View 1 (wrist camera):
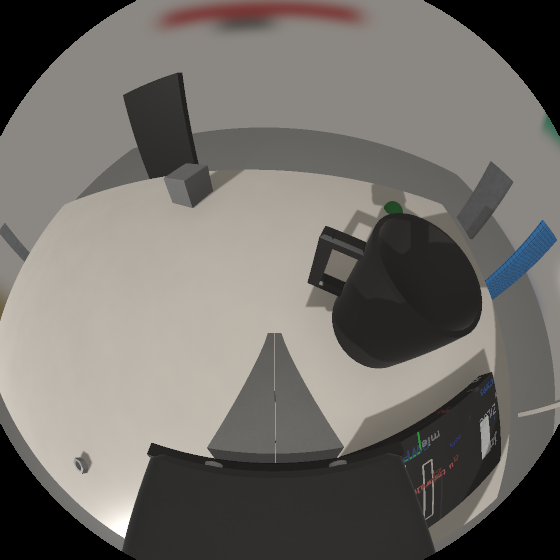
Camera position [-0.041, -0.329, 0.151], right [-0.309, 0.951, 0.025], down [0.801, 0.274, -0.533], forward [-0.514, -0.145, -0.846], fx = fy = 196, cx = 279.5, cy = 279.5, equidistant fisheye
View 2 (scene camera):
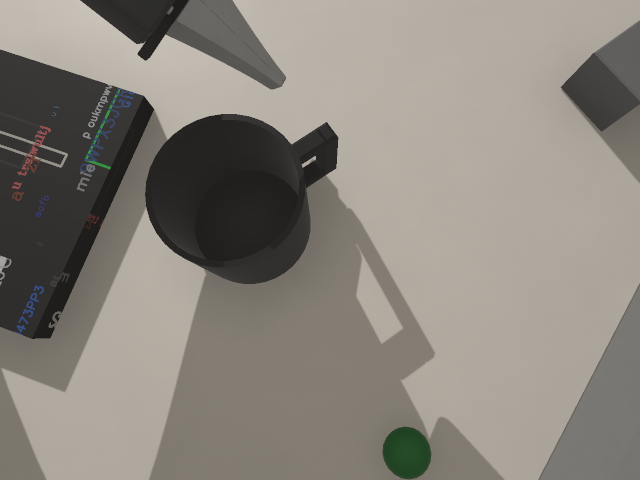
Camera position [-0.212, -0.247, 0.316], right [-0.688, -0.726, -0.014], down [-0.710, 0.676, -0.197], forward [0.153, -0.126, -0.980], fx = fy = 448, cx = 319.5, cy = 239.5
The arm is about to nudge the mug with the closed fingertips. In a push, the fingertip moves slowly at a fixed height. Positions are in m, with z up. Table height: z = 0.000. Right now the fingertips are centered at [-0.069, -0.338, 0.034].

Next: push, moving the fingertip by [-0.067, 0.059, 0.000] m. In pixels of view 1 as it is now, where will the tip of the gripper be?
[373, 279]

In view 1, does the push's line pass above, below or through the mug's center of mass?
Above it

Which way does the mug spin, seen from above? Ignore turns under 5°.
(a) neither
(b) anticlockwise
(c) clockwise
c

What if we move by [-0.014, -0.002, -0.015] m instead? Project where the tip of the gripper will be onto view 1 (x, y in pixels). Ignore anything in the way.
[278, 327]

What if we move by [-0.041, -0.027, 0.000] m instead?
[257, 276]

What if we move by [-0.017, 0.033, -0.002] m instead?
[331, 332]

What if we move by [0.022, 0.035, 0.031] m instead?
[335, 390]

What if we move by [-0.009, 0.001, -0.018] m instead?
[279, 337]

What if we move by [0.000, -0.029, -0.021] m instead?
[237, 336]

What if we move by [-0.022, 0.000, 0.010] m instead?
[286, 303]
